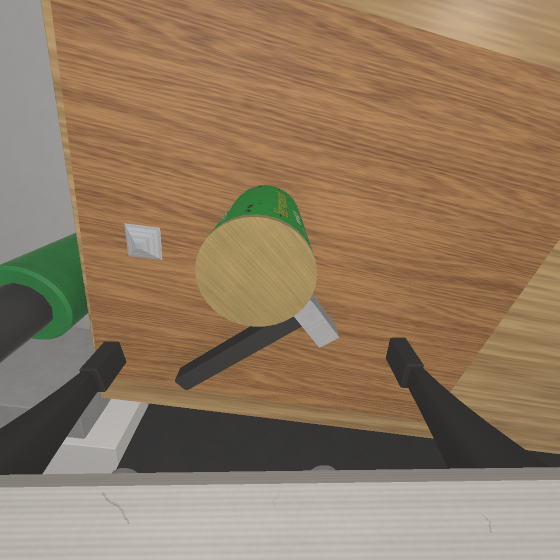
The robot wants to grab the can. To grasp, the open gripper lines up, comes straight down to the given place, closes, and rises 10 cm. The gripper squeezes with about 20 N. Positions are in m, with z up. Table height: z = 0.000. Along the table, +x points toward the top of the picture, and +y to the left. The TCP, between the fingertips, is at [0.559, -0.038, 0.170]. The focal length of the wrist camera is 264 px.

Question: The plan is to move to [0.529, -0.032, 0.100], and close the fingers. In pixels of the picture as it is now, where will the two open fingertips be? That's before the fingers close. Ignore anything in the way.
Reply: [180, 313] and [332, 311]

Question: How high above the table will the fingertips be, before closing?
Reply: 0.100 m

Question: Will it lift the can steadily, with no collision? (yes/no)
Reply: no
